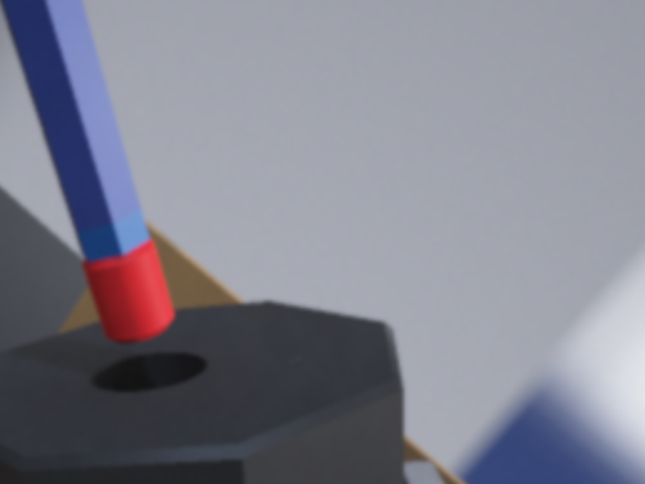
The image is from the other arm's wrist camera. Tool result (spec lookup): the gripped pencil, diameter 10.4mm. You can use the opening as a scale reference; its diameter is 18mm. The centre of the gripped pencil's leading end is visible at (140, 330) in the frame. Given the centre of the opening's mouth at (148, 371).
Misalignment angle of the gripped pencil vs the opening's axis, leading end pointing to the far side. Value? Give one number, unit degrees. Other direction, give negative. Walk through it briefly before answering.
If it were straight, the gripped pencil would be seen about 75° from end-on
It's seen about 70° from end-on
Its back end leans 75 - 70 = 5° to the near side, so its leading end points to the far side
Answer: 5
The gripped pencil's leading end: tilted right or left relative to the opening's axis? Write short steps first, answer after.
Leading end at (140, 330)
30 mm back along its center line: (74, 113)
If it were straight, that would be at (109, 102)
The difference has a component of 35.8 px left
At about 7.75 px/mm, that's 35.8 / 7.75 = 4.6 mm
Its back end leans asin(4.6 / 30) = 9° that way, so its leading end points right
Answer: Right
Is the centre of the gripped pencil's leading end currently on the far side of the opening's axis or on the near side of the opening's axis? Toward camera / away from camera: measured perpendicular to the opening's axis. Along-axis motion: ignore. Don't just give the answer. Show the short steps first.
Leading end at (140, 330), opening at (148, 371)
Gap along the axis ≈ 6.9 mm
Pushed straight in, it lands at (146, 376)
Its miss has a component of 5.0 px to the near side
Scale that way ≈ 2.07 px/mm
Offset = 5.0 / 2.07 = 2.4 mm
Answer: Near side
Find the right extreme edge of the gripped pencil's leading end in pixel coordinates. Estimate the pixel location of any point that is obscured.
(168, 322)
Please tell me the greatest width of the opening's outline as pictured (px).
118 px
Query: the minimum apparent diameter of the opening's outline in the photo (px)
36 px
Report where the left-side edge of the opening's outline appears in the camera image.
(89, 379)
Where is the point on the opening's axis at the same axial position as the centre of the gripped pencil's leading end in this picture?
(142, 325)
